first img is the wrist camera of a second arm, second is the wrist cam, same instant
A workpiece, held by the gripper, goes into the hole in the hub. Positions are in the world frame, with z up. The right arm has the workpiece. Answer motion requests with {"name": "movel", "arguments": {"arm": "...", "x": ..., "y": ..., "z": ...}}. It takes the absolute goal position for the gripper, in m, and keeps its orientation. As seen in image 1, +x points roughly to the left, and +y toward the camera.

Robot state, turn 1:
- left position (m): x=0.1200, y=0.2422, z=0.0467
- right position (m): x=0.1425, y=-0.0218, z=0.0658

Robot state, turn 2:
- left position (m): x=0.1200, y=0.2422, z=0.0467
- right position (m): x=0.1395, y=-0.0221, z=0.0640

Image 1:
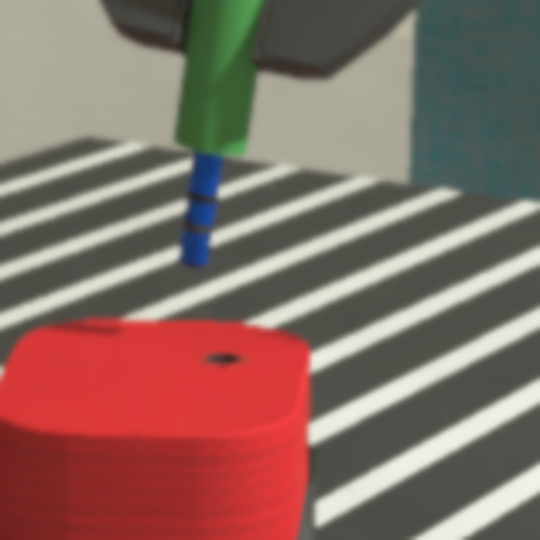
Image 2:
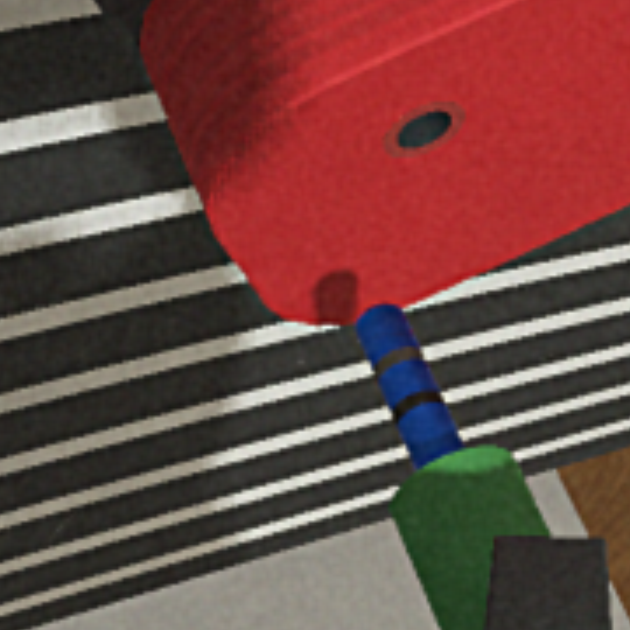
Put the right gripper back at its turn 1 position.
{"name": "movel", "arguments": {"arm": "right", "x": 0.1425, "y": -0.0218, "z": 0.0658}}
